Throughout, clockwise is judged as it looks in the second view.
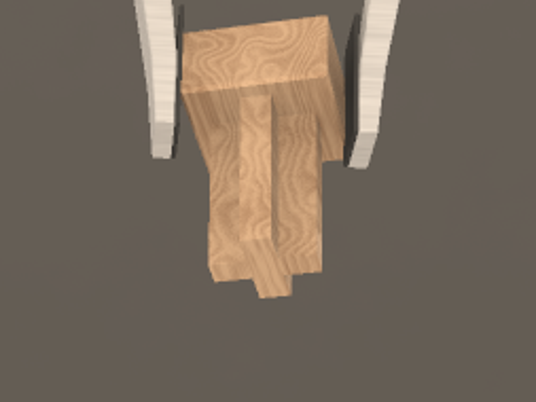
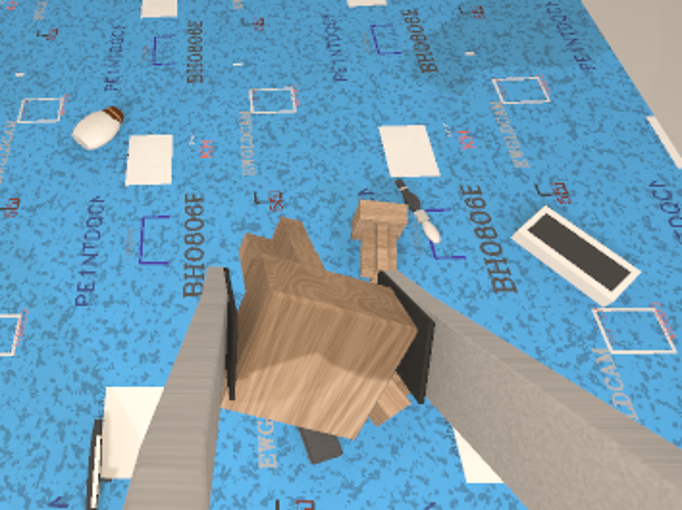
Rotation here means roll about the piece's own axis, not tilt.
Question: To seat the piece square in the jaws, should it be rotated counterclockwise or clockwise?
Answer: Counterclockwise
